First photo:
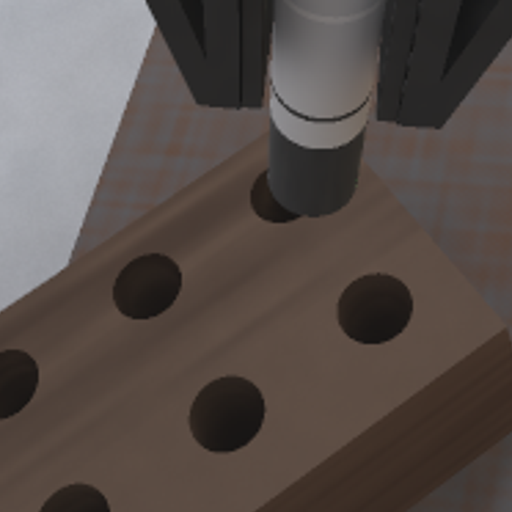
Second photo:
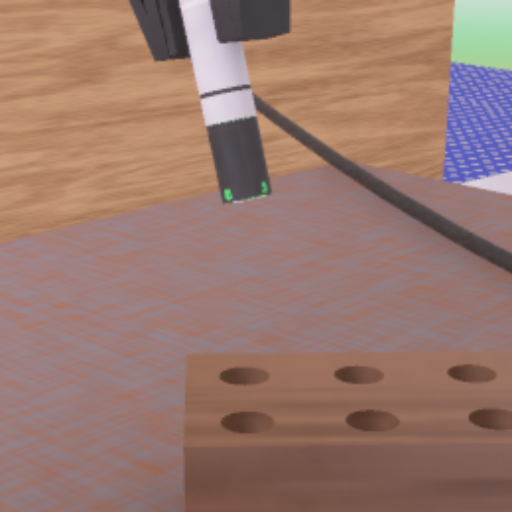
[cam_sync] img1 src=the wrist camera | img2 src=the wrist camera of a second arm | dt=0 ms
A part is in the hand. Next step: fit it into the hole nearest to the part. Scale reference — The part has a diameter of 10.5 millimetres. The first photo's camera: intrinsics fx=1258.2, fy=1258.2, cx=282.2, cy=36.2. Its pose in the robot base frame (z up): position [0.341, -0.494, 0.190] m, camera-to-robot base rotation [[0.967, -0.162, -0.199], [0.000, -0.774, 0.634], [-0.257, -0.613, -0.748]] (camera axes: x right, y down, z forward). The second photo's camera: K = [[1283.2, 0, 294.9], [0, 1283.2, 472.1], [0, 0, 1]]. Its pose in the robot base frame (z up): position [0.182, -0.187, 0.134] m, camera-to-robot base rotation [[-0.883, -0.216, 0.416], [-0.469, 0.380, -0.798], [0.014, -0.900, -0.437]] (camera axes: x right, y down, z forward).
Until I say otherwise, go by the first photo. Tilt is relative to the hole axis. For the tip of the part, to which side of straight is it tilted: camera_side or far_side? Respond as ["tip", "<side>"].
["tip", "far_side"]
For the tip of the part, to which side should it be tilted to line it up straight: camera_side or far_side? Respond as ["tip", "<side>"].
["tip", "camera_side"]
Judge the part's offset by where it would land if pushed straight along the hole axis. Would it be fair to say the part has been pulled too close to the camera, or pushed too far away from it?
pulled
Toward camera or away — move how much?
2.2 mm away from the camera.
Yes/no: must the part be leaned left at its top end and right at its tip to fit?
yes
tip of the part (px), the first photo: (312, 178)
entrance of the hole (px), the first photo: (374, 308)
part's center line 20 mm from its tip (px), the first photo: (321, 85)
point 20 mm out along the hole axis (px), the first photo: (343, 237)
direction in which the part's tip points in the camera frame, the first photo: [-0.03, 0.57, 0.82]
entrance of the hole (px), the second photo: (244, 376)
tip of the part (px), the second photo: (247, 199)
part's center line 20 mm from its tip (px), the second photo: (227, 100)
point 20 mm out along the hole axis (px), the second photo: (244, 287)
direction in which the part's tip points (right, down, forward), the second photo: [0.20, 0.95, 0.24]
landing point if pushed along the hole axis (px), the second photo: (248, 372)
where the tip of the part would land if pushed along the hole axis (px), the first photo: (377, 322)
